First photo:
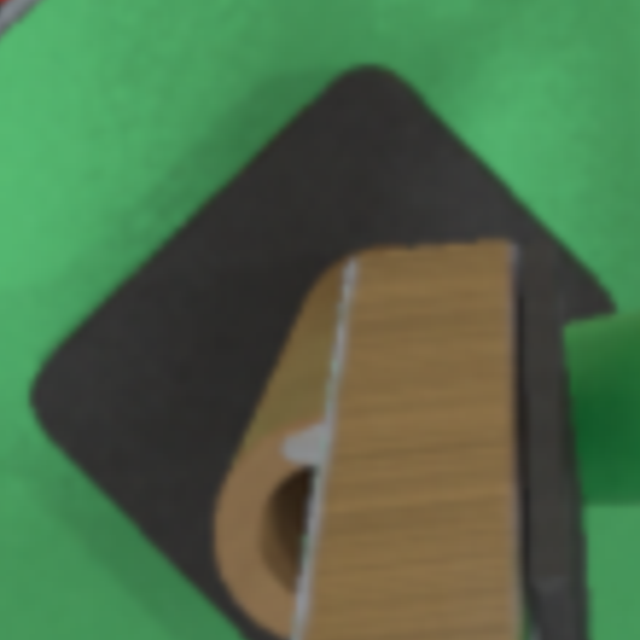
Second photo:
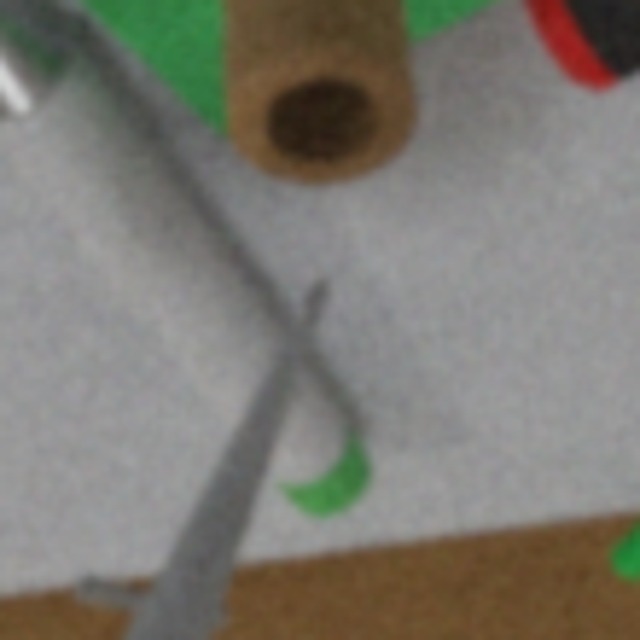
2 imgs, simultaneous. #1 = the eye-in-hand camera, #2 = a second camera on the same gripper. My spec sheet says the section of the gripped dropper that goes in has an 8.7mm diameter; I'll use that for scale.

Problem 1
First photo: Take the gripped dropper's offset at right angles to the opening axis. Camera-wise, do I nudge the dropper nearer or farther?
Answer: farther

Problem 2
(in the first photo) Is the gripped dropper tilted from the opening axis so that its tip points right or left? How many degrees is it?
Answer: left, 15 degrees

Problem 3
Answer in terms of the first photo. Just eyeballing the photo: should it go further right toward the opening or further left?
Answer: It should go further right.

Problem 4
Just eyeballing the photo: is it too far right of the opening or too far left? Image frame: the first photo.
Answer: It's too far left.

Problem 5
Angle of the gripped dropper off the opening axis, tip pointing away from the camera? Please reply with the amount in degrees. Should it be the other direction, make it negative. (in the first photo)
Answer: 25
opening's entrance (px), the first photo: [329, 532]
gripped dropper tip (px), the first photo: [294, 448]
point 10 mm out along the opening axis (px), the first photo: [314, 580]
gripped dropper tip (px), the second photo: [324, 281]
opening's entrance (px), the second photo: [322, 122]
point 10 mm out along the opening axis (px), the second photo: [329, 204]
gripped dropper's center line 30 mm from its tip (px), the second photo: [196, 573]
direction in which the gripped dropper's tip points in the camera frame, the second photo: [0.38, -0.87, 0.32]
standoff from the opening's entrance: 11 mm
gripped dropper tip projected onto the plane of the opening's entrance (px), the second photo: [317, 196]
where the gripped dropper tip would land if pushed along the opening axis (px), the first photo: [311, 404]

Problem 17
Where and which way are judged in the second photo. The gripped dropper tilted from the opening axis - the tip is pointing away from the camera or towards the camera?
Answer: towards

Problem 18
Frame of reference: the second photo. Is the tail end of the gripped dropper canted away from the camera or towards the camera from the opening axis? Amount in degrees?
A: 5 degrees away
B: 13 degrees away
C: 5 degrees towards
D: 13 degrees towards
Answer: B
